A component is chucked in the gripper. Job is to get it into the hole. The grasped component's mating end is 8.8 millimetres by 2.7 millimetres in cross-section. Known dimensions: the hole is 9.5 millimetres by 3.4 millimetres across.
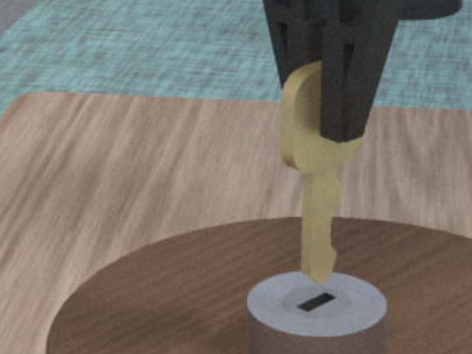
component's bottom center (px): [319, 280]
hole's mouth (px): [316, 302]
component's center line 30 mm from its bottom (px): [323, 148]
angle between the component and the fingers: 0 degrees
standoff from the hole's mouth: 7.2 mm
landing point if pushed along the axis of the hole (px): [319, 311]
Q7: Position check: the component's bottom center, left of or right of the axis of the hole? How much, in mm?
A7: right, 0.6 mm
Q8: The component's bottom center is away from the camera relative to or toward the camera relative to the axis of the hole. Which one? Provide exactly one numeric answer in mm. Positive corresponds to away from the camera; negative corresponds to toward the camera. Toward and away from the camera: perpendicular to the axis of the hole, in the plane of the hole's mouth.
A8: -3.9
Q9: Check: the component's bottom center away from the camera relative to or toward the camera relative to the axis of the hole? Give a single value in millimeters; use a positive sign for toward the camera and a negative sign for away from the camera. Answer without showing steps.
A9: +3.9
